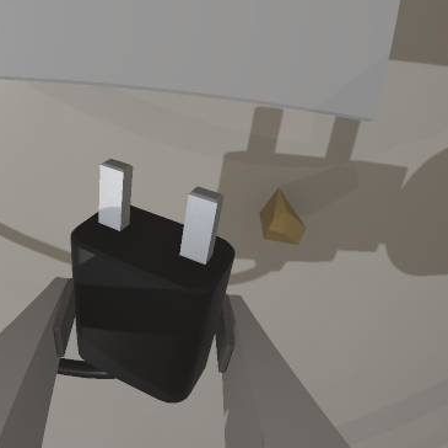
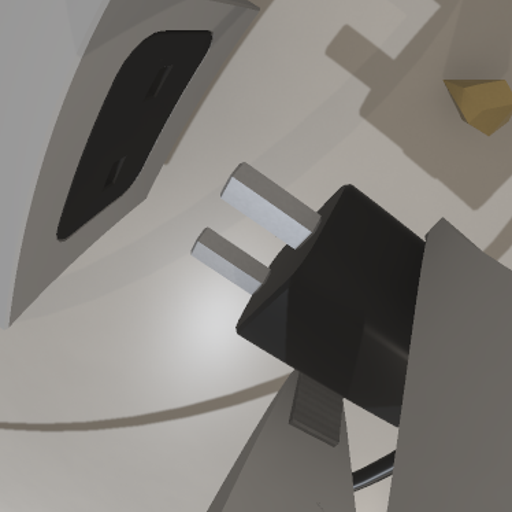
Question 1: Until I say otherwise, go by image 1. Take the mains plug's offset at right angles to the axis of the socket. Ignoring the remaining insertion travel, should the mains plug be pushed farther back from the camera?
Yes.

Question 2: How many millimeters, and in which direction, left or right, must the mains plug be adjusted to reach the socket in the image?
1 mm, right

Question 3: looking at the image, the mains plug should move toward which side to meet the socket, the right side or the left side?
the right side
